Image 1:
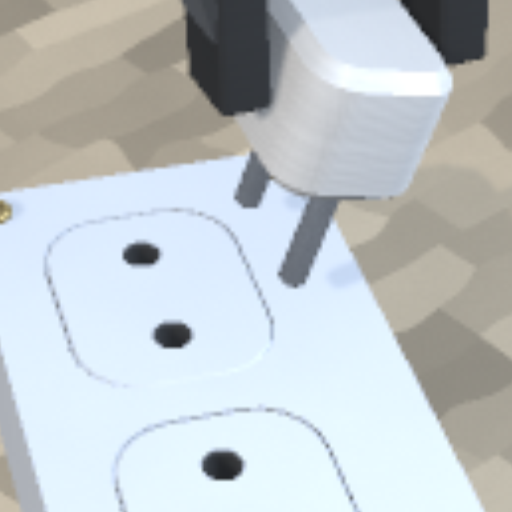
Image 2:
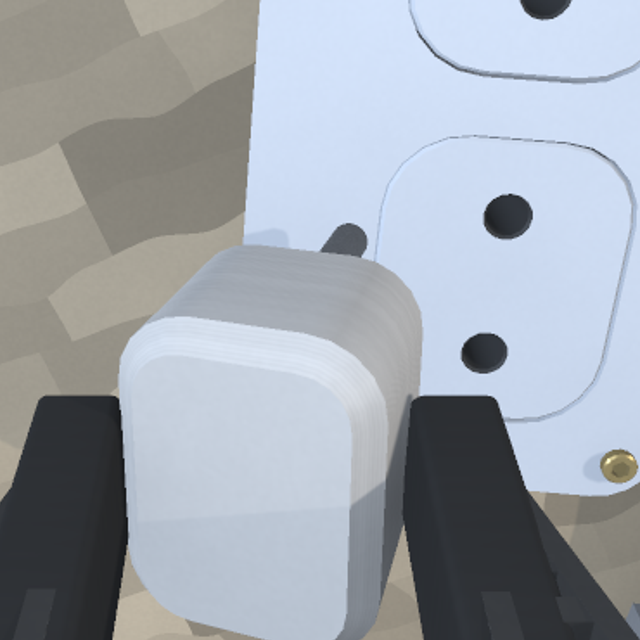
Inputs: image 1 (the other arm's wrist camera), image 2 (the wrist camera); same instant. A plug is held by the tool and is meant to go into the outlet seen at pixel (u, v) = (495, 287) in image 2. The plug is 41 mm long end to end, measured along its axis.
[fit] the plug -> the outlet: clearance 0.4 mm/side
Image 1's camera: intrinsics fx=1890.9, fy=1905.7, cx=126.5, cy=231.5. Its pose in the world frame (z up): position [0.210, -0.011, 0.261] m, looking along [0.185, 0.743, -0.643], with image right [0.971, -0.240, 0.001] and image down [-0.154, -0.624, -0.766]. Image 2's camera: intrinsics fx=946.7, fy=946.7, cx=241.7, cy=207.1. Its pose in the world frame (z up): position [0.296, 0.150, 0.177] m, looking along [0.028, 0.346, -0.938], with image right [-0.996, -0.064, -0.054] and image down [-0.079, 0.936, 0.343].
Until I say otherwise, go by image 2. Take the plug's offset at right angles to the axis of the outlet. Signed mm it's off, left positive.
18 mm

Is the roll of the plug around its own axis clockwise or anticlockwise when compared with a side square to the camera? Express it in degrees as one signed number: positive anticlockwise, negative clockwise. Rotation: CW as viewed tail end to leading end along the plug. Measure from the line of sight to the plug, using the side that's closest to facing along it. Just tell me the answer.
25

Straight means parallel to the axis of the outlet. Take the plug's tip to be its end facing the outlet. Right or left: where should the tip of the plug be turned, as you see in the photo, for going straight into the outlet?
left

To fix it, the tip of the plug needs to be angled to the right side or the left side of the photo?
It needs to be angled to the left side.

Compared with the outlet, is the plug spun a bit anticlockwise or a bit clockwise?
anticlockwise

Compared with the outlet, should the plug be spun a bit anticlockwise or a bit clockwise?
clockwise

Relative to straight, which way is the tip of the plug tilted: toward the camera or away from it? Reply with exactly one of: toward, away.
away
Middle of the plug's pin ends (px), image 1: (268, 240)
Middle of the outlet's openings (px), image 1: (156, 293)
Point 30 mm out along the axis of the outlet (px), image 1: (159, 137)
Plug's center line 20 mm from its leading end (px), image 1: (309, 135)
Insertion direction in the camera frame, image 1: [0.00, 0.77, 0.64]
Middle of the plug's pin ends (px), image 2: (348, 311)
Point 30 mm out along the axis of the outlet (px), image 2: (556, 417)
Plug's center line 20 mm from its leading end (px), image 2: (304, 388)
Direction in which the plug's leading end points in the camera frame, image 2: [0.33, -0.31, 0.89]
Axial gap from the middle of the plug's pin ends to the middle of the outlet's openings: 5 mm
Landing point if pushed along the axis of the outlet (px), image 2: (346, 294)
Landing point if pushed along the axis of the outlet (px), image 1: (266, 263)

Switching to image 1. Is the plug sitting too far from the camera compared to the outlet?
Yes

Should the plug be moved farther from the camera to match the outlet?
No
